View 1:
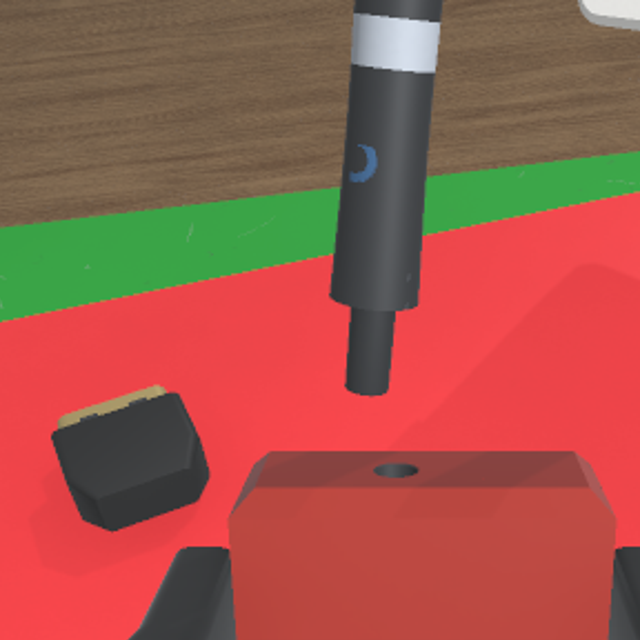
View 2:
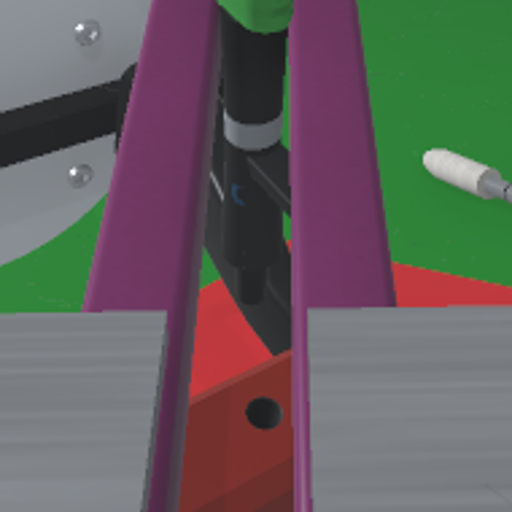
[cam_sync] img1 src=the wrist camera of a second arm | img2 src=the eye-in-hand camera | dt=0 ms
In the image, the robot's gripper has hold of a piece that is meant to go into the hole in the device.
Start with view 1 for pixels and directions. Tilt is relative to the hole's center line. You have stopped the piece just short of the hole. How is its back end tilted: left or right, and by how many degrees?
Right, 6°

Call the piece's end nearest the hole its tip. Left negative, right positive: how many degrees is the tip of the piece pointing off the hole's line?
-6°

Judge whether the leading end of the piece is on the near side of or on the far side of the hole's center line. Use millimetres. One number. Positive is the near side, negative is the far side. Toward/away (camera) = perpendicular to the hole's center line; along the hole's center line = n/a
9

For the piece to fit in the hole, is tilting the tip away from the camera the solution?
No

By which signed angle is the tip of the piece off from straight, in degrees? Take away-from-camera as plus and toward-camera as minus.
+4°
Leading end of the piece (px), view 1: (366, 389)
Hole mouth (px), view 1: (396, 470)
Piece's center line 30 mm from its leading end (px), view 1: (396, 31)
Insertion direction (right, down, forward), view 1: [0.00, 0.93, 0.37]
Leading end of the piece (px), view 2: (251, 293)
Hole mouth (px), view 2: (264, 413)
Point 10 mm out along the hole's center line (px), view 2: (275, 360)
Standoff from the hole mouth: 11 mm
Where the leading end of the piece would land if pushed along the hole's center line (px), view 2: (241, 351)
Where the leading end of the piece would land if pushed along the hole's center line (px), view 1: (368, 501)

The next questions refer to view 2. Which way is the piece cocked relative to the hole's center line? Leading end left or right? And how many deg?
Right, 7°
